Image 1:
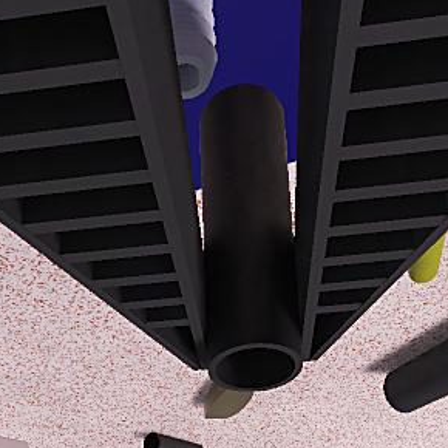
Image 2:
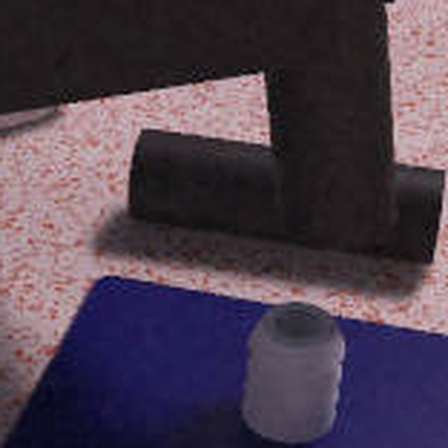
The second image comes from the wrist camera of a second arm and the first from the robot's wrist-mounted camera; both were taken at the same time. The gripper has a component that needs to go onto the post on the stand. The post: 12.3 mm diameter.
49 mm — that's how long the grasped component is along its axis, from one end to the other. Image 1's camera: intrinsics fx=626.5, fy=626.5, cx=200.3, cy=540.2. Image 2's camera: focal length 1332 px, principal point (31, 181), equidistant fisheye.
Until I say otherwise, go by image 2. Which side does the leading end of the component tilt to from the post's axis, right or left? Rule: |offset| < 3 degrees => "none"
Right

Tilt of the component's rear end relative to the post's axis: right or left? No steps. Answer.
Left

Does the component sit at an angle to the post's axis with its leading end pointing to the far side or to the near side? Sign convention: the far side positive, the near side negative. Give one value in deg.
-1.1

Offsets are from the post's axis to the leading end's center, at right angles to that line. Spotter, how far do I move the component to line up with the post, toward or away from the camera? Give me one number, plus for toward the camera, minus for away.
+9.0 mm

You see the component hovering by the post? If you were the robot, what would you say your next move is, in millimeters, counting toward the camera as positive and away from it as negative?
+9.0 mm

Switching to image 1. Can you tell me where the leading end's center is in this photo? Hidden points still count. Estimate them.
(241, 122)

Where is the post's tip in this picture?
(184, 78)

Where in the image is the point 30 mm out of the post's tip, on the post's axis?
(197, 235)

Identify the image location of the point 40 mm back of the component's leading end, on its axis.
(252, 320)

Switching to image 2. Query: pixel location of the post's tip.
(299, 324)

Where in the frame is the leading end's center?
(337, 221)

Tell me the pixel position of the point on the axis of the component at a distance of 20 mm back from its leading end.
(327, 75)

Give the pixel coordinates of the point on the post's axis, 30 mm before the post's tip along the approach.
(323, 109)

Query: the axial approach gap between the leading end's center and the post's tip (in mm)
10.0 mm

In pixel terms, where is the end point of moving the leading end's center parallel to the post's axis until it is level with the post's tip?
(329, 286)

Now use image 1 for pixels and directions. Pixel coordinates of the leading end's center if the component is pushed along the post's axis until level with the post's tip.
(237, 70)
